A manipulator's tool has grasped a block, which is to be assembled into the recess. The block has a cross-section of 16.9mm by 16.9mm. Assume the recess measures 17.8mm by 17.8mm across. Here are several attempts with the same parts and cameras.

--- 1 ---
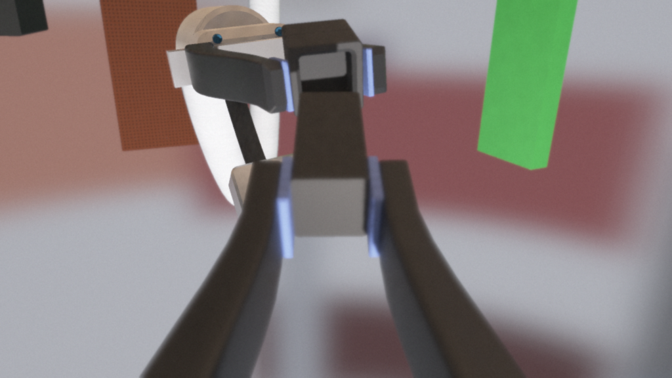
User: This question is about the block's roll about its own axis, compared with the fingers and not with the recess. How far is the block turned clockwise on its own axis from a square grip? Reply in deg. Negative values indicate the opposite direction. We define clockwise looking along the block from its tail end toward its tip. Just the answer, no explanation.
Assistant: 0
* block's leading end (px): (329, 118)
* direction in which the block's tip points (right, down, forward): [-0.02, -0.63, 0.78]

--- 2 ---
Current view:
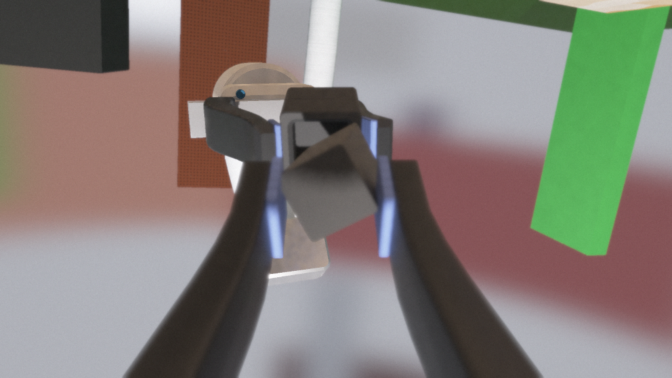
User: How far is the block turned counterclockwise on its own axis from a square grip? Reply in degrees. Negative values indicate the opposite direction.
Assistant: 29
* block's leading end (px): (344, 160)
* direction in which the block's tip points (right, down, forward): [0.12, -0.25, 0.96]

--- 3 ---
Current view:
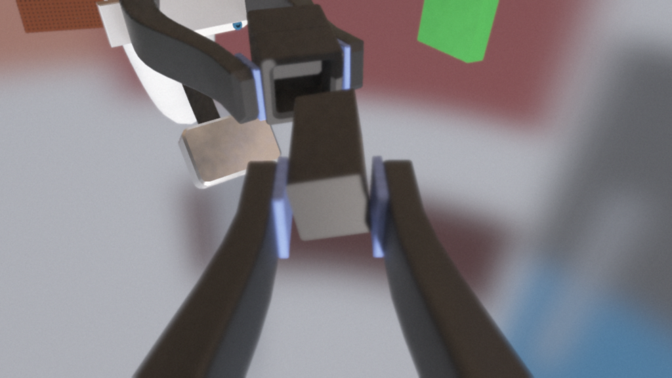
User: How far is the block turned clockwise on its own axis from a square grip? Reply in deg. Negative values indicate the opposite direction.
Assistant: -10
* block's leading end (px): (329, 118)
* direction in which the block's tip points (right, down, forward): [-0.02, -0.63, 0.78]

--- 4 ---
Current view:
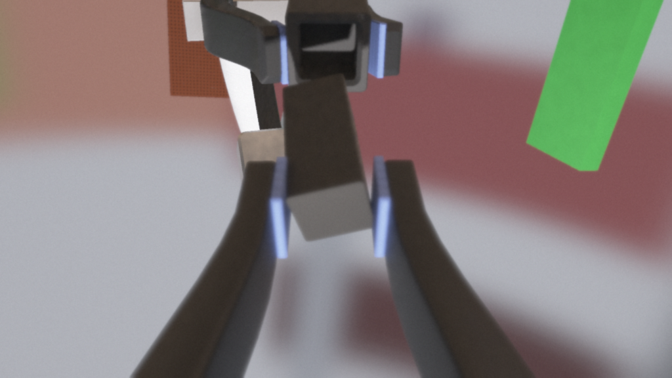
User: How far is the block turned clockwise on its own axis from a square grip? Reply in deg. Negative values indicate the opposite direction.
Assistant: -13
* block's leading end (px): (319, 104)
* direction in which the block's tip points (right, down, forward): [-0.10, -0.74, 0.66]

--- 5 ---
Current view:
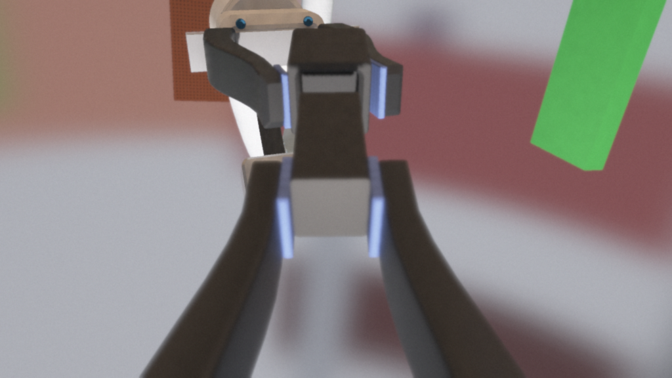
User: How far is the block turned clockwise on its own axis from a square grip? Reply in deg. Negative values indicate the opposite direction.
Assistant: 0
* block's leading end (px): (329, 118)
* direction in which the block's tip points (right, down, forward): [-0.02, -0.63, 0.78]

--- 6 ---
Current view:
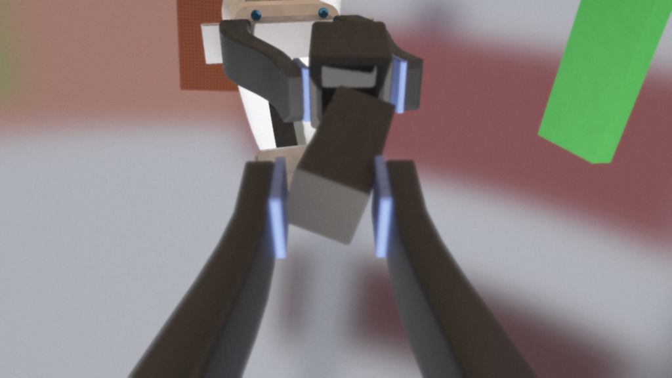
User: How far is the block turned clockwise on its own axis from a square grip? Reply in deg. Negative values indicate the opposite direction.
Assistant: 15
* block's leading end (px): (359, 119)
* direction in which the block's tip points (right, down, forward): [0.24, -0.62, 0.75]

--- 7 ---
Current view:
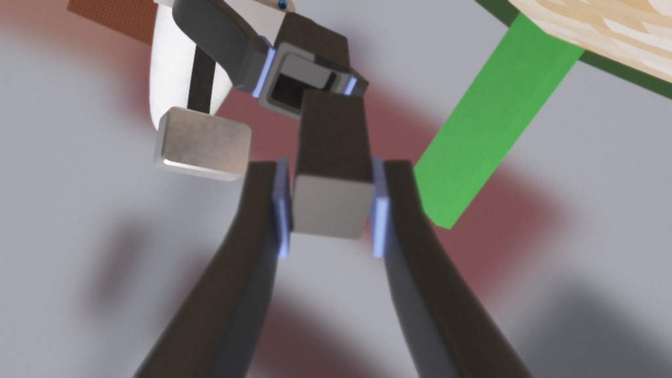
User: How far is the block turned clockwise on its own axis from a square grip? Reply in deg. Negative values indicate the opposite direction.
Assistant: 10
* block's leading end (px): (329, 118)
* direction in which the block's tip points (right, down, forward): [-0.02, -0.63, 0.78]

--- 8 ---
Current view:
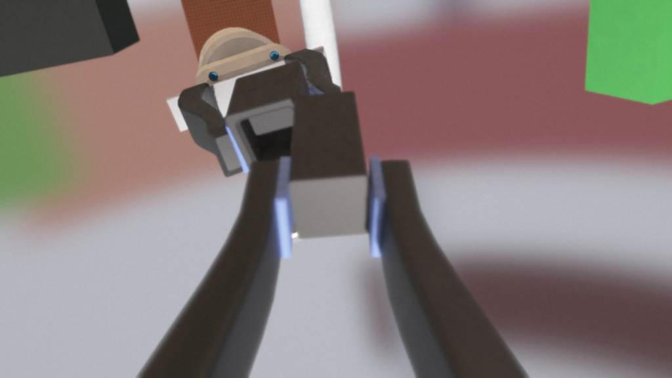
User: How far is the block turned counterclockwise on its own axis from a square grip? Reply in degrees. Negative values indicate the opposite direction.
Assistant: 4
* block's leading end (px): (327, 119)
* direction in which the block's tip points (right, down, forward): [-0.04, -0.62, 0.78]
